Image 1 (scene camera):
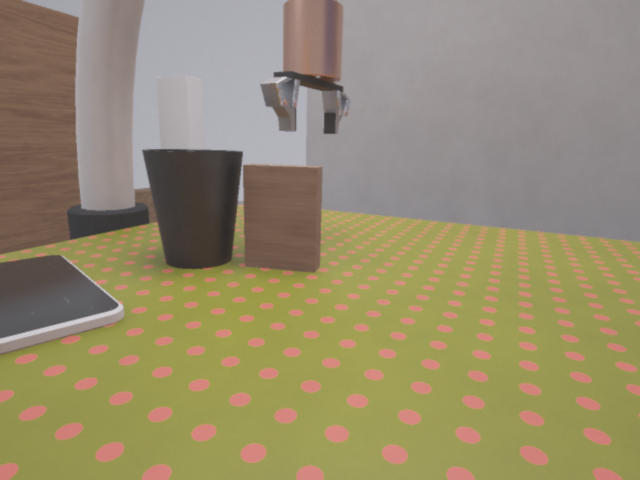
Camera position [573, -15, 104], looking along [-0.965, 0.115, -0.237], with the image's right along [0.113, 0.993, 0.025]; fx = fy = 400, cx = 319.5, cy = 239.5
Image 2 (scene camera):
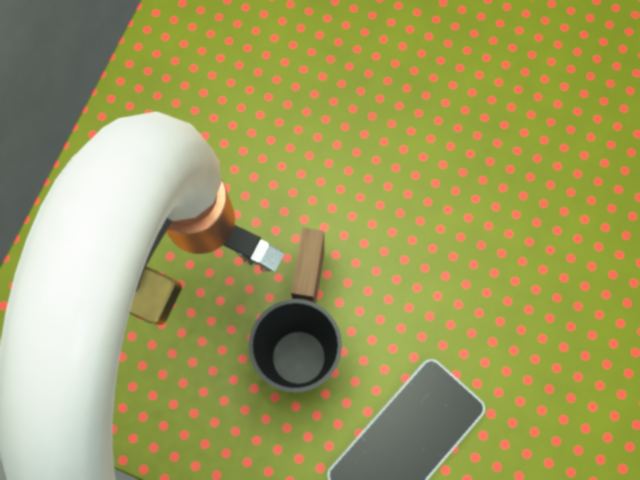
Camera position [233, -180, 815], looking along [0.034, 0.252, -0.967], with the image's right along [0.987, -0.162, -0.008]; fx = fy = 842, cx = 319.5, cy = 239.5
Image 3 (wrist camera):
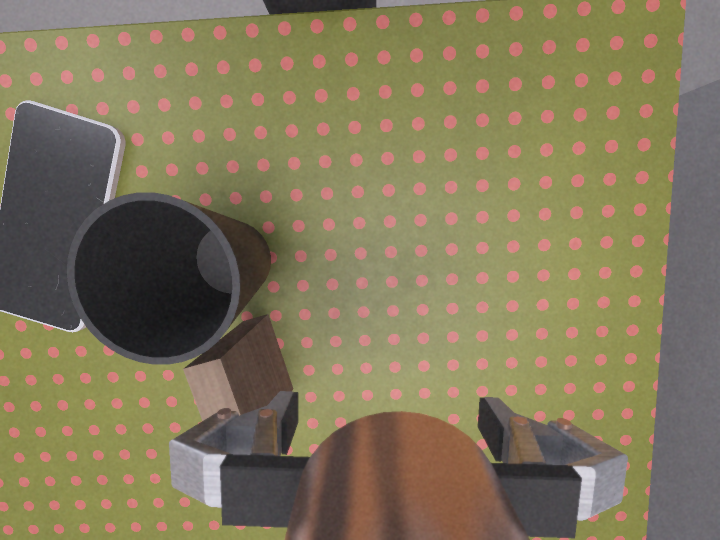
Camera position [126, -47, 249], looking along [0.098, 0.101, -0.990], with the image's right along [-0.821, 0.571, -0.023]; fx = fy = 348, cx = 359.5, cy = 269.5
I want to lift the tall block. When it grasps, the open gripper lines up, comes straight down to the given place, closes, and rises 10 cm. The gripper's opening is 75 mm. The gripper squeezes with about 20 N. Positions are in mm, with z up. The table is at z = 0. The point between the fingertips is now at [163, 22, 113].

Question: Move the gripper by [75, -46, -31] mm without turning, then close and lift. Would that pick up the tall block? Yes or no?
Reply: Yes

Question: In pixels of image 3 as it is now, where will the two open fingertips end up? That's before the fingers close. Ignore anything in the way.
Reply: [142, 381] and [286, 385]

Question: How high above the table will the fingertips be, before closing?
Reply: 82 mm

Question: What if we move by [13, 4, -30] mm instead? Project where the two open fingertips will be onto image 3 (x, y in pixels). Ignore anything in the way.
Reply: [294, 395] and [441, 399]

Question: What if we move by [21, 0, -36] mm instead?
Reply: [280, 391] and [422, 395]
